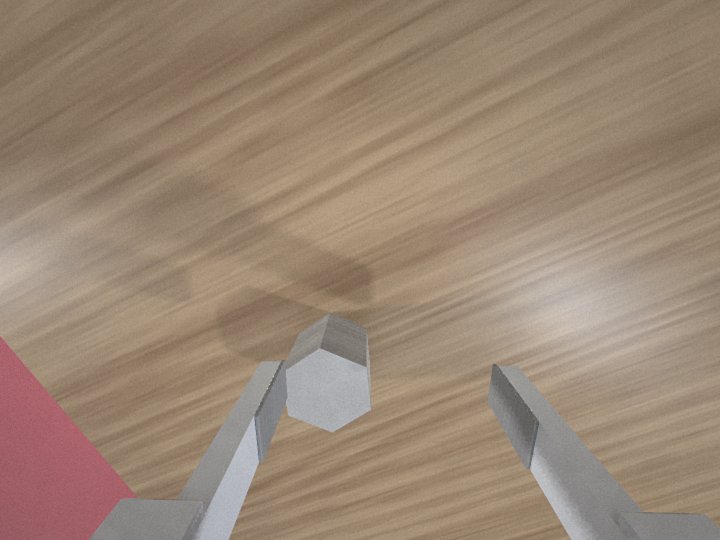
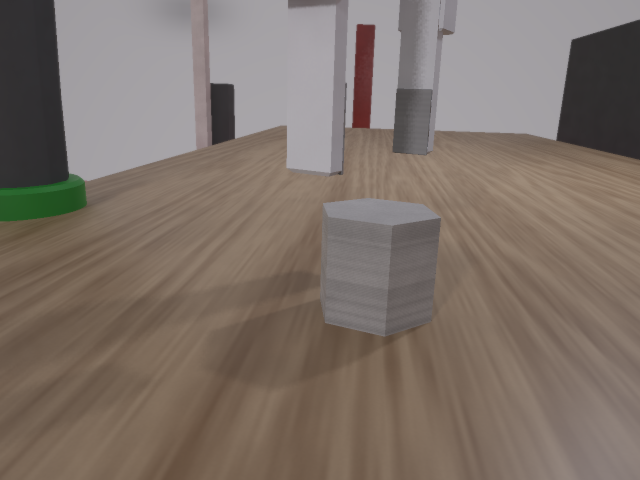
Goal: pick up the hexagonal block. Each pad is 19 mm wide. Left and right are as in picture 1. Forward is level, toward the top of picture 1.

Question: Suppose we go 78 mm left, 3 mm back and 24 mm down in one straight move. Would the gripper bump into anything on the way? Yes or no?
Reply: Yes
